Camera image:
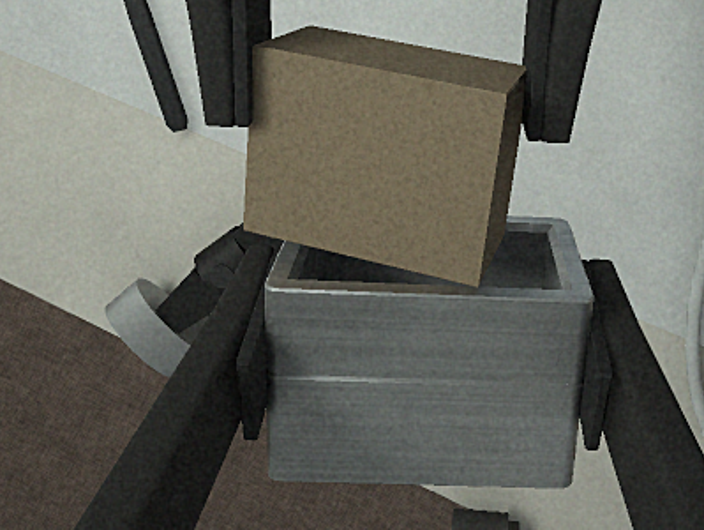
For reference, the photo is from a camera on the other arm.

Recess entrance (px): (433, 249)
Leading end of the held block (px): (378, 233)
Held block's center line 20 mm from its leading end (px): (389, 137)
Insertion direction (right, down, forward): [-0.06, 0.96, 0.28]
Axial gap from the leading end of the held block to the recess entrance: 1.8 mm
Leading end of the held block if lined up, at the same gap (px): (433, 240)
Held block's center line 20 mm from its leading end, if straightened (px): (381, 136)
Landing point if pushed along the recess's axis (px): (378, 242)
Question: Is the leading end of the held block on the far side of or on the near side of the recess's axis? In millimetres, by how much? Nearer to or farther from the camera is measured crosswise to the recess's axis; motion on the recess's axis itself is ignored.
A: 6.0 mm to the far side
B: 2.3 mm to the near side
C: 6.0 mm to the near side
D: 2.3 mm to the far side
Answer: D
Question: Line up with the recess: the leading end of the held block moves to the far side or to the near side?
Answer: Near side
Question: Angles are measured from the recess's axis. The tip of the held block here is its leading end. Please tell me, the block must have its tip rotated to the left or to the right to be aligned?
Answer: To the right.
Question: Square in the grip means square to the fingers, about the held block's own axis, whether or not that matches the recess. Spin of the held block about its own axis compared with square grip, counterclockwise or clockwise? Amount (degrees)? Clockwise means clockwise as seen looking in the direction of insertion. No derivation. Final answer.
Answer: 15° clockwise
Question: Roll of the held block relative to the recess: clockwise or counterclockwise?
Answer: Clockwise
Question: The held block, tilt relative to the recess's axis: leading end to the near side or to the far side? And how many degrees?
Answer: 1° to the far side
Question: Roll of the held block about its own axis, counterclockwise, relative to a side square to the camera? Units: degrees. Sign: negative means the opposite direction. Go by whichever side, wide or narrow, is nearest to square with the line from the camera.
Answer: -18
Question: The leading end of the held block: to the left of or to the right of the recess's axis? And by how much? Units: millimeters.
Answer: 10.5 mm left
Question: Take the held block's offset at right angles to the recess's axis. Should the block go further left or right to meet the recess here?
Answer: right
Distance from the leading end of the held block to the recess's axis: 10.8 mm
